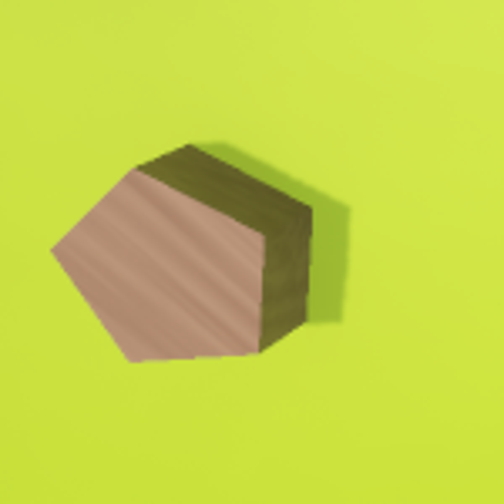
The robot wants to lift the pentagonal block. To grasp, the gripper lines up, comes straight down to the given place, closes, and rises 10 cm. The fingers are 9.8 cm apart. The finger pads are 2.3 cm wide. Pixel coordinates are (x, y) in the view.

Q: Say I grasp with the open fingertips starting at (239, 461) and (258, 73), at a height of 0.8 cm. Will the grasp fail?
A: No
